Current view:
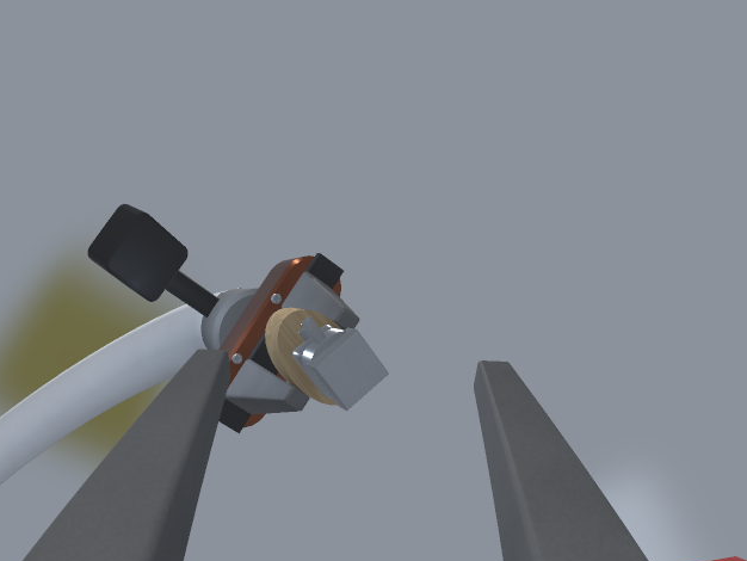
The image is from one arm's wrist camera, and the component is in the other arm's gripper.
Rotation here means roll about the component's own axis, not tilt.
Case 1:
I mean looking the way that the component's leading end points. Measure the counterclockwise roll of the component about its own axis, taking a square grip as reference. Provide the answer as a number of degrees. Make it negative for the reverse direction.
18
